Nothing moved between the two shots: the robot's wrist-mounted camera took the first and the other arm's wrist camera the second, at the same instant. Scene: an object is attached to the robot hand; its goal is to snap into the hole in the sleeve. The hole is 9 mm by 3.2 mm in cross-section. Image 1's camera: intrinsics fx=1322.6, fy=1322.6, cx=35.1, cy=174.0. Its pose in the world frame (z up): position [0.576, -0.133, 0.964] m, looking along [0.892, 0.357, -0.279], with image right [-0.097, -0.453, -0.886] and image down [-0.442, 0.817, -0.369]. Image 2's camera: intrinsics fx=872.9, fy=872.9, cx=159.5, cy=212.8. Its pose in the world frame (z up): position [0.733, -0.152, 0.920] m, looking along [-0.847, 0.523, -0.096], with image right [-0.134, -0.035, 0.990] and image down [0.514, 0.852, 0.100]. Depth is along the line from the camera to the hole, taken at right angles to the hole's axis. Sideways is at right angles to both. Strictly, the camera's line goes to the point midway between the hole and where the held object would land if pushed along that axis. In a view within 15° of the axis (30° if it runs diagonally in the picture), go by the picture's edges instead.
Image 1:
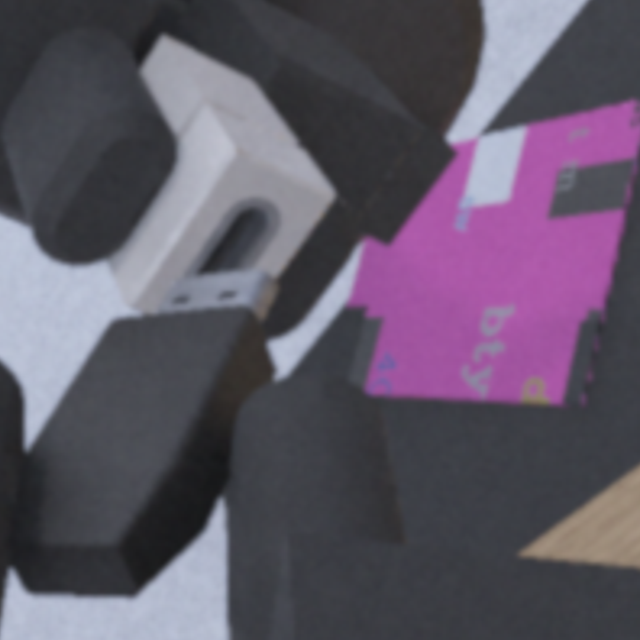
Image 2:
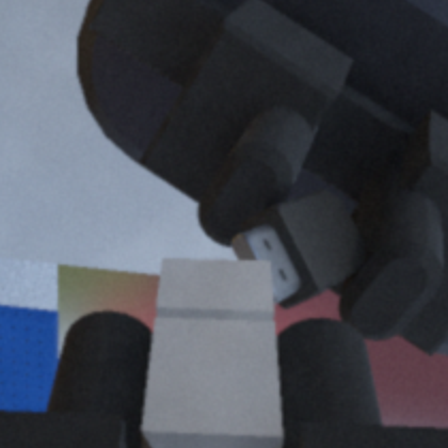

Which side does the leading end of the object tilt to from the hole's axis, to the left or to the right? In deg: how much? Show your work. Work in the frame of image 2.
Leading end at (253, 270)
20 mm back along its center line: (318, 239)
If it were straight, that would be at (249, 179)
The difference has a component of 68.7 px to the right
At about 8.03 px/mm, that's 68.7 / 8.03 = 8.6 mm
Its back end leans asin(8.6 / 20) = 25° that way, so its leading end points to the left
Final answer: Left, 25 degrees
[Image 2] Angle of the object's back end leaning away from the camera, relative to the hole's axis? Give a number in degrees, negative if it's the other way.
23
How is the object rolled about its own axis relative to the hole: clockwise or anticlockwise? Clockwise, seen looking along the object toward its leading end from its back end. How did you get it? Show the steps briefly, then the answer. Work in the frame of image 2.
Across its leading end, its midline runs from (236, 236) to (270, 305)
Matched to the hole, that would run from (257, 233) to (249, 307)
So it's rolled about 36° clockwise
Final answer: Clockwise
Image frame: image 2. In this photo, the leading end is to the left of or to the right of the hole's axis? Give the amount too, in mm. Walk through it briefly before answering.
Leading end at (253, 270), hole at (214, 323)
Gap along the axis ≈ 8.4 mm
Pushed straight in, it lands at (255, 320)
Its miss has a component of 40.9 px to the right
Scale that way ≈ 10.21 px/mm
Offset = 40.9 / 10.21 = 4.0 mm
Final answer: Right, 4.0 mm
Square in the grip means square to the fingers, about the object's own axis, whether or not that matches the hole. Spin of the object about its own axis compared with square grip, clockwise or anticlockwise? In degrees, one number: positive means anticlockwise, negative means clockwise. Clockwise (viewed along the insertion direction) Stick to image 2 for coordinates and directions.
25
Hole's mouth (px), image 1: (230, 253)
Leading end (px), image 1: (224, 286)
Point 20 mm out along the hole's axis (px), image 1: (316, 410)
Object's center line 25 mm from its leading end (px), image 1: (94, 525)
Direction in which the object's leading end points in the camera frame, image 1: [0.41, -0.49, 0.77]
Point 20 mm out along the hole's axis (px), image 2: (217, 217)
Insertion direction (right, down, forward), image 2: [-0.07, 0.52, -0.85]
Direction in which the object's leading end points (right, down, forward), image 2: [-0.50, 0.14, -0.85]
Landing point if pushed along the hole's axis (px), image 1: (194, 228)
